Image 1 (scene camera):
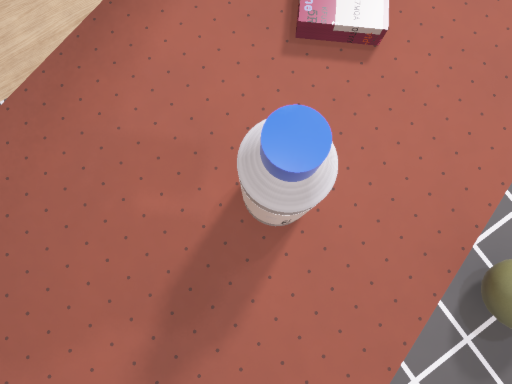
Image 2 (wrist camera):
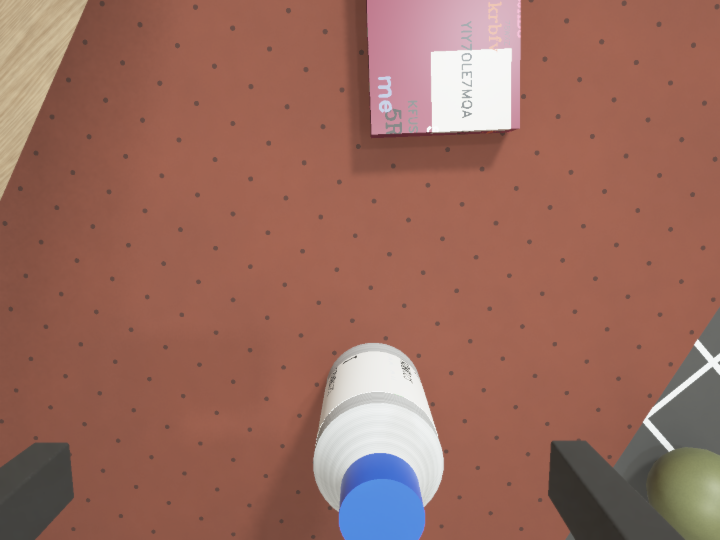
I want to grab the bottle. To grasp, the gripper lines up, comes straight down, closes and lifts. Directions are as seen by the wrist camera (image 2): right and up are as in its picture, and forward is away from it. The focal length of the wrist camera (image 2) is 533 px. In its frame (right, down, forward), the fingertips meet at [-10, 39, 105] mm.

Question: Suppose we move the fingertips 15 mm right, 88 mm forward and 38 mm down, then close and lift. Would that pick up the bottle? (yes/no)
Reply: yes

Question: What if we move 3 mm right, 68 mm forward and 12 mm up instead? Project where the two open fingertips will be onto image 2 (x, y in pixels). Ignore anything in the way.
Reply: [195, 354] and [485, 353]

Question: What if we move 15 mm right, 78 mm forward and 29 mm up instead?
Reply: [238, 300] and [511, 299]

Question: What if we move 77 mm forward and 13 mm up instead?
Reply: [193, 348] and [469, 347]
